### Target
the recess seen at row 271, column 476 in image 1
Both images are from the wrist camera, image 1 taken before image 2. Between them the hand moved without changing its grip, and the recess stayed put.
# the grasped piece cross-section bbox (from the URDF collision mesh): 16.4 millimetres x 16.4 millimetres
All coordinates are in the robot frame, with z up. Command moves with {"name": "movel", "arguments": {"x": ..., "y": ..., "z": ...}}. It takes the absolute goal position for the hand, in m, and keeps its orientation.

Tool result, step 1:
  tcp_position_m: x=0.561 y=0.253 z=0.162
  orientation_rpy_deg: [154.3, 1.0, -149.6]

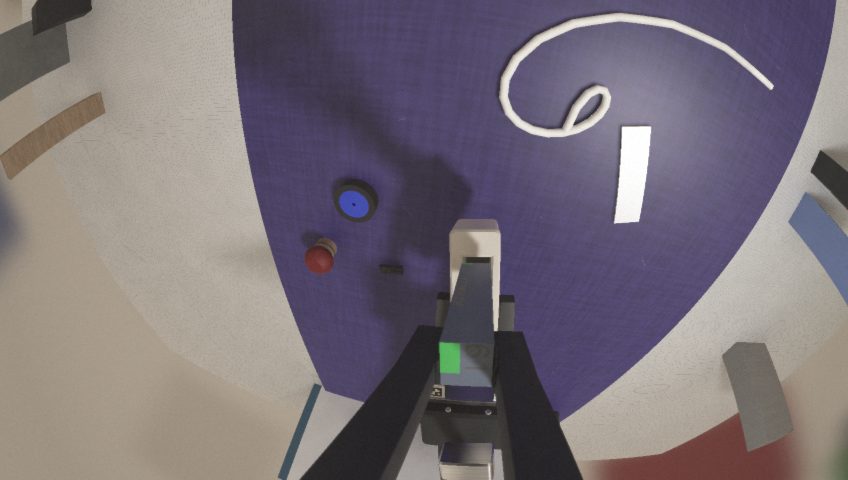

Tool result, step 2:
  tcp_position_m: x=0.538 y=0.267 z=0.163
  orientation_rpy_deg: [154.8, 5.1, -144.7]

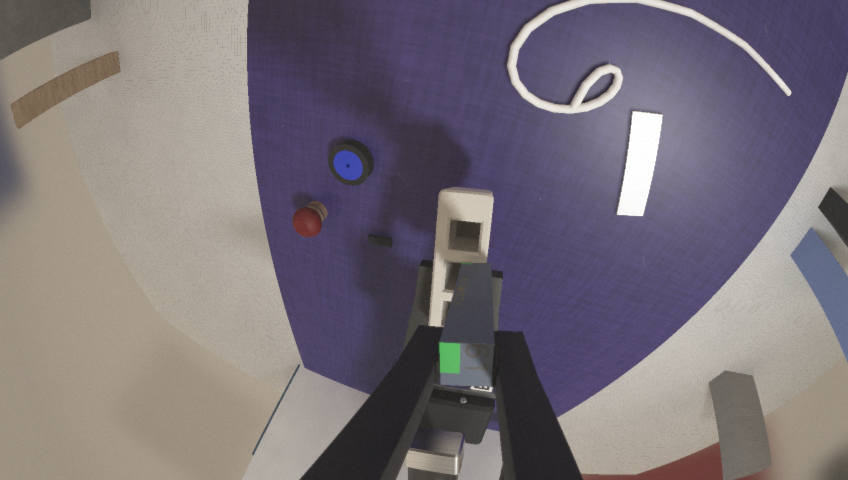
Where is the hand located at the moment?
x=0.538 y=0.267 z=0.163
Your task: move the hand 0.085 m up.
{"name": "movel", "arguments": {"x": 0.538, "y": 0.267, "z": 0.248}}
